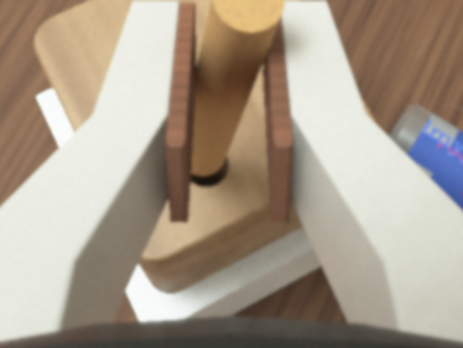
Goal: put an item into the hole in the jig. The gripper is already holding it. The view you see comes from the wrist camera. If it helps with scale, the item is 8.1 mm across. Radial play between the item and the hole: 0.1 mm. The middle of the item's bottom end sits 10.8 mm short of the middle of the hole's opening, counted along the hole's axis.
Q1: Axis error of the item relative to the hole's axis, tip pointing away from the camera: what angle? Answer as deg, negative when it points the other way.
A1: -0.6

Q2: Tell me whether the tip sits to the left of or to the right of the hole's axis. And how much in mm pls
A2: left, 0.5 mm

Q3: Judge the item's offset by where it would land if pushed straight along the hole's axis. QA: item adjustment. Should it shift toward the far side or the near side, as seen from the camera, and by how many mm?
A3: Far side, 0.8 mm

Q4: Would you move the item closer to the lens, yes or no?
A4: No

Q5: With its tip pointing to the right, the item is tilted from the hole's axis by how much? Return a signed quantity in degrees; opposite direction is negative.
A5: -7.2

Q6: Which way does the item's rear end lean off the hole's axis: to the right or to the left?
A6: right
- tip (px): (202, 152)
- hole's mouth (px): (206, 165)
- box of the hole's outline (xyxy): [183, 143, 229, 187]
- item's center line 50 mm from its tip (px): (242, 20)
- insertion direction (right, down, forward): [0.00, 0.40, 0.92]
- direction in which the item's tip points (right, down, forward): [-0.12, 0.42, 0.90]
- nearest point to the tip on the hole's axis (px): (204, 147)
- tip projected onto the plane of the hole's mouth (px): (204, 169)
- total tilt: 7.2°
